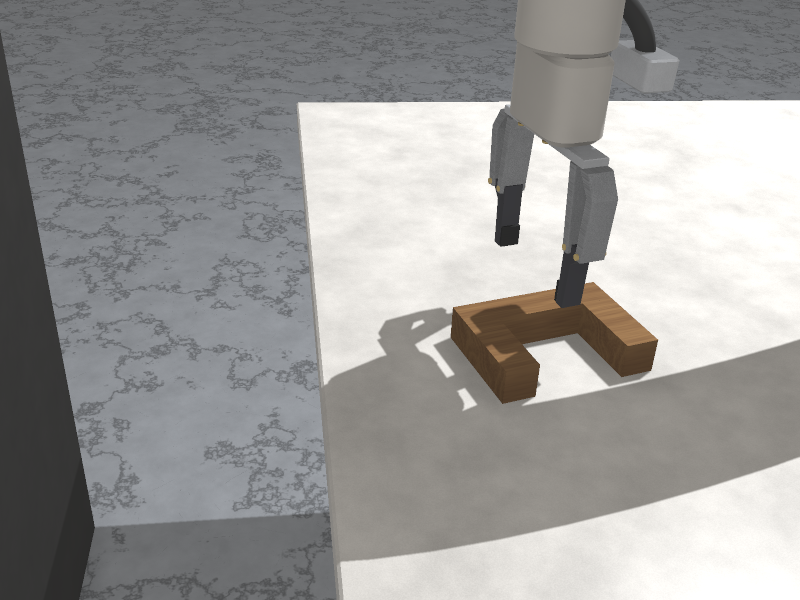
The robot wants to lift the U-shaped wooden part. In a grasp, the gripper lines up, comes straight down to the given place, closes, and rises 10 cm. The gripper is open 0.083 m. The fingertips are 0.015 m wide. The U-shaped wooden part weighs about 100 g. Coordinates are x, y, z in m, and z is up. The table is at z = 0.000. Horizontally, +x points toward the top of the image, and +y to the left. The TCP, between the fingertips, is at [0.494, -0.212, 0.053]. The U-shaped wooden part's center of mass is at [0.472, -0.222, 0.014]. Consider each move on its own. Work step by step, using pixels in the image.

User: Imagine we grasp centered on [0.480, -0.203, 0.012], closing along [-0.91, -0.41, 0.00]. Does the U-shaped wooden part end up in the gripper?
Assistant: Open fingertips: [491, 300] and [547, 356]
Their height above the table: 0.012 m
Way in: clear.
The fingers overlap it by 0.015 m from their tips.
Width at the pads: 0.025 m
Once gripped, the pads press on it head-on.
Weight: about 100 g
Center of mass: [545, 332], 0.026 m horizontally from the middle of where it's gripped
The pads can hold that.
Answer: Yes

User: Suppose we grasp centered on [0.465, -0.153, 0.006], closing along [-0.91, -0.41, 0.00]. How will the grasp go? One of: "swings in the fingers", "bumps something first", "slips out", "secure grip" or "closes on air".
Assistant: Open fingertips: [428, 314] and [479, 374]
Their height above the table: 0.006 m
Way in: a finger hits the U-shaped wooden part at [487, 348].
Answer: bumps something first
